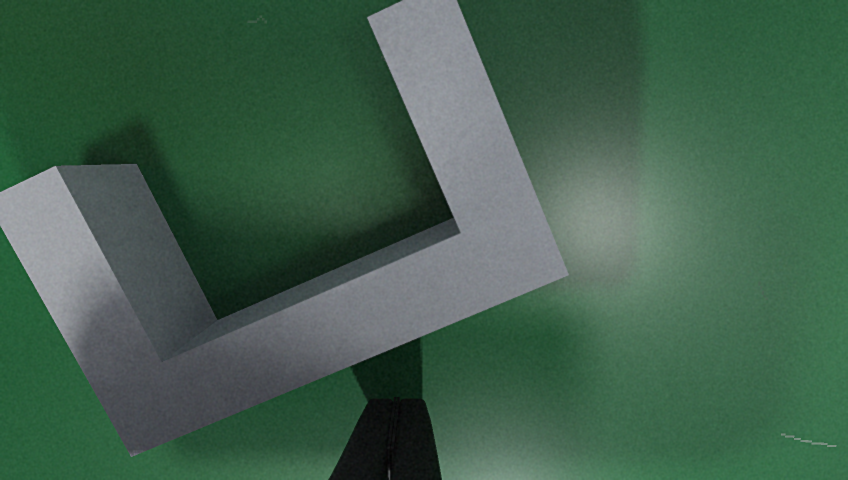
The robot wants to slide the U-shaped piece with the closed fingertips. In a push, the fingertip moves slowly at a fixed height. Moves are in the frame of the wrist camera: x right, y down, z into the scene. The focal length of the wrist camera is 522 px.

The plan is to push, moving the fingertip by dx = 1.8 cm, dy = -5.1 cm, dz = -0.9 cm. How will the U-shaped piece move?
It slides, and turns counterclockwise by about 20° (seen from above).

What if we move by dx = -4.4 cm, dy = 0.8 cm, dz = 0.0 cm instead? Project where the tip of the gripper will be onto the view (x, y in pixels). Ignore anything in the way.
[223, 446]

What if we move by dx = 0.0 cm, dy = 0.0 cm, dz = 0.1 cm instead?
[397, 412]
